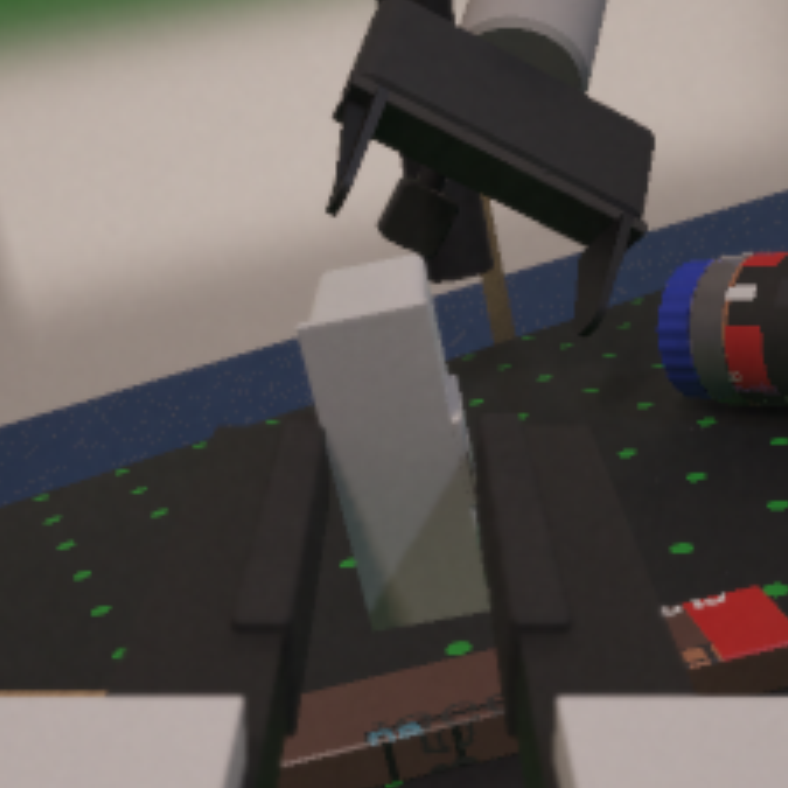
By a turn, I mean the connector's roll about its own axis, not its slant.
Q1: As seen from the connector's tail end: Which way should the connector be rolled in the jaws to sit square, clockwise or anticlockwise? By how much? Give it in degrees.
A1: clockwise, 12°
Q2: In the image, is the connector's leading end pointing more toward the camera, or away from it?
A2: away
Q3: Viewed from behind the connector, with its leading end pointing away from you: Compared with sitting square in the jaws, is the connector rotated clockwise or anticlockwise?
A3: anticlockwise
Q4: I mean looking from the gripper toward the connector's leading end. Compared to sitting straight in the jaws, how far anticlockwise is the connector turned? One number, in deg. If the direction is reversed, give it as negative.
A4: +12
